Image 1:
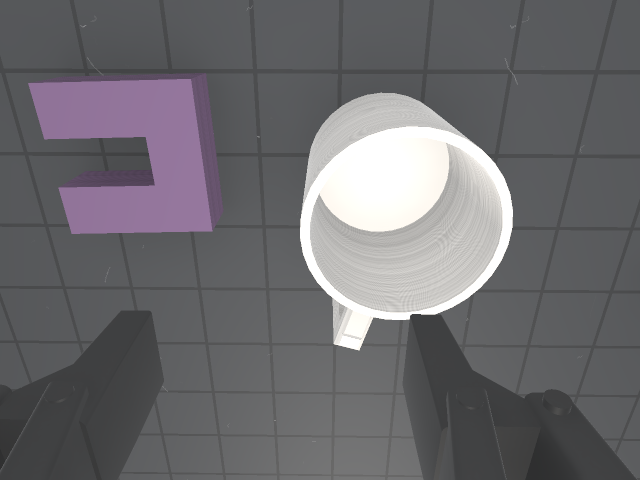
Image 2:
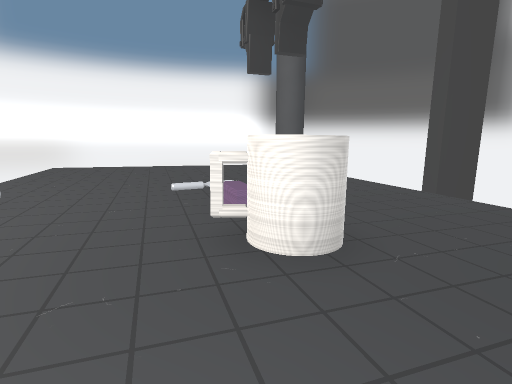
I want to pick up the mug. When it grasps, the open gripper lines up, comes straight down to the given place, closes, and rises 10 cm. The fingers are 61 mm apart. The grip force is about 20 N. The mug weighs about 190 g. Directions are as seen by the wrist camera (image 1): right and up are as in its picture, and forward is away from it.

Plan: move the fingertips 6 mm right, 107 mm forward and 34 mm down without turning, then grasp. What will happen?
The fingers miss it, and close on air.

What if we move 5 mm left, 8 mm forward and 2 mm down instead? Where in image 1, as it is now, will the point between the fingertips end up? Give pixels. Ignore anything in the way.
(264, 348)

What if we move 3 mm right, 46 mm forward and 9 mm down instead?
(301, 345)
